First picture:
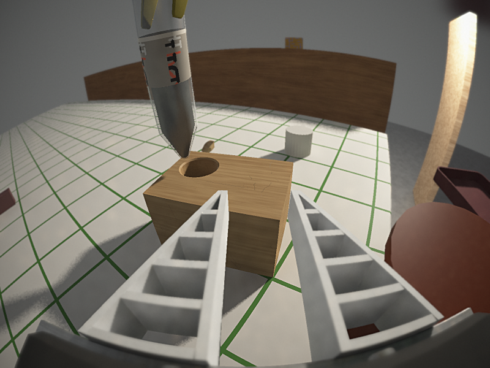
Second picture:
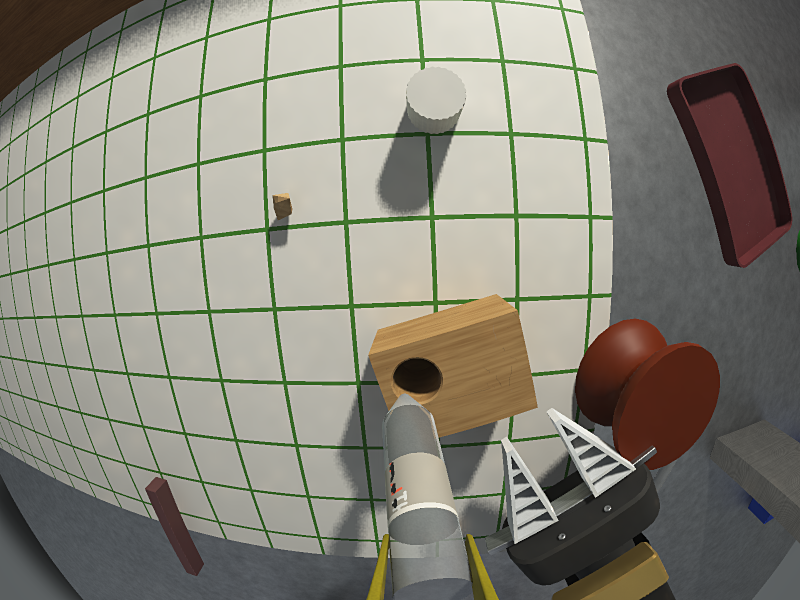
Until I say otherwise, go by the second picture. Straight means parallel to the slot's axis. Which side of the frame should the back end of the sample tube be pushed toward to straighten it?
Left

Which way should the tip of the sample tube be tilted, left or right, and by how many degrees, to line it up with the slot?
Right, 6.6 degrees

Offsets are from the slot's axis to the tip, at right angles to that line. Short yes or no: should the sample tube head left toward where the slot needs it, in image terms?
No

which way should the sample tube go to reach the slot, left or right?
right

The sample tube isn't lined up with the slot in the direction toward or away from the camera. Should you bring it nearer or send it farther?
Nearer

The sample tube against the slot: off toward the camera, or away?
away

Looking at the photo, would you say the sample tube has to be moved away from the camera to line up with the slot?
No

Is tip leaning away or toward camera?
toward

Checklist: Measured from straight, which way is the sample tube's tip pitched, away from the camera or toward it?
The tip is pitched 9.0° toward the camera.
